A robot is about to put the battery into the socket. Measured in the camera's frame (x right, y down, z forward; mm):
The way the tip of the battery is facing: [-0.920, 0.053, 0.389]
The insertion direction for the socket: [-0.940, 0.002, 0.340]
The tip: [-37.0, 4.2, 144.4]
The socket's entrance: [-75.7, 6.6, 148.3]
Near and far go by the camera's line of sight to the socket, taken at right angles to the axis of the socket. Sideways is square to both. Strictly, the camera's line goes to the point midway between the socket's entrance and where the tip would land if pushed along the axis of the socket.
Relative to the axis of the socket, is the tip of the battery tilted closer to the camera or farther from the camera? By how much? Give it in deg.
Farther, 3°
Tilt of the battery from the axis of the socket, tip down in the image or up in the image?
Down
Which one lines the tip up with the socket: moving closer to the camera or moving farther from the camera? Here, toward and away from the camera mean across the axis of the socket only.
Closer
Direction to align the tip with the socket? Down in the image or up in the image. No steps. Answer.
Down
